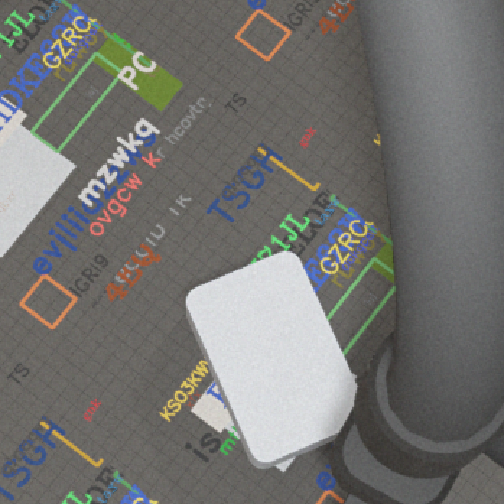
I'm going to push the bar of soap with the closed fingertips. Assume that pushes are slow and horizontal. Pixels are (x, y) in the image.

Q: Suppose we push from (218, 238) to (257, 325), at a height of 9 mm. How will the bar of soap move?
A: It slides along with almost no turn.
